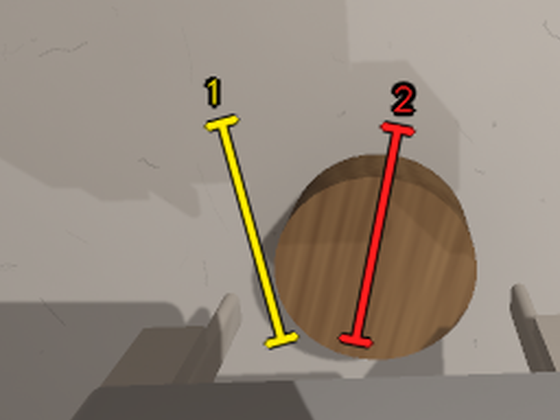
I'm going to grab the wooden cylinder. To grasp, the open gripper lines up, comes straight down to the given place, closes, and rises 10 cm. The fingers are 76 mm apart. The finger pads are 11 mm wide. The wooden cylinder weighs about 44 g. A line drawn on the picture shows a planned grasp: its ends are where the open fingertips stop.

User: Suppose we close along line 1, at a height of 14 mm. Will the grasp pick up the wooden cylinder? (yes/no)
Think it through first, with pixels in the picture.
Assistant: Open fingertips: (221, 123) and (281, 340)
Way in: clear.
Between the pads: nothing. They close 1 mm to the side of it.
Answer: no
